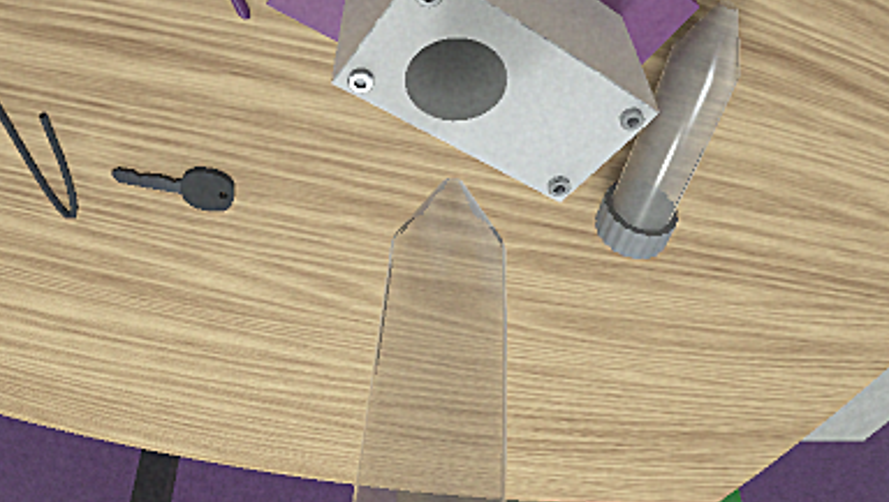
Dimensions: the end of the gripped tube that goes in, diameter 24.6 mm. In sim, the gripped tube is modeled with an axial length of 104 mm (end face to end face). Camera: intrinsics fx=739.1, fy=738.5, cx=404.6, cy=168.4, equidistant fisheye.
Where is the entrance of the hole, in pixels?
(456, 81)
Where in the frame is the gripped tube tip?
(452, 188)
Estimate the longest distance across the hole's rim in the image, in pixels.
103 px
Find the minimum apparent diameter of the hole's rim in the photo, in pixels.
83 px
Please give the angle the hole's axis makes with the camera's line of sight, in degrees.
36.2°
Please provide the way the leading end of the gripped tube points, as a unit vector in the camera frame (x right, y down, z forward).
[0.09, -0.62, 0.78]
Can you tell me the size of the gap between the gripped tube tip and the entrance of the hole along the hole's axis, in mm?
23 mm
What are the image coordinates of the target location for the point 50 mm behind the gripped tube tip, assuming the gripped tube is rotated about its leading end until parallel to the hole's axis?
(457, 371)
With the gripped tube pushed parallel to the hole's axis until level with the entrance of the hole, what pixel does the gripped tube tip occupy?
(449, 125)
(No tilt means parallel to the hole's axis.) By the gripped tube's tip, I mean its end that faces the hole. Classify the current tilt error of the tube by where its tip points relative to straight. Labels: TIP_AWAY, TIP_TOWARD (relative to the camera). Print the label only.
TIP_AWAY
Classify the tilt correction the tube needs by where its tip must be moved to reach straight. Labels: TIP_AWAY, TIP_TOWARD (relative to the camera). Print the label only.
TIP_TOWARD
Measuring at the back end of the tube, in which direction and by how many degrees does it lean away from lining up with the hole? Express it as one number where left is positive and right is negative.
+3.6°
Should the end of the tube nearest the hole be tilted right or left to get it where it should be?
left
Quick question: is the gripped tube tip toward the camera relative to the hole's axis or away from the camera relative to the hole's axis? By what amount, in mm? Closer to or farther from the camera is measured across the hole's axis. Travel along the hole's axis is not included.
away, 14 mm
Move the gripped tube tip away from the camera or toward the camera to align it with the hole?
toward
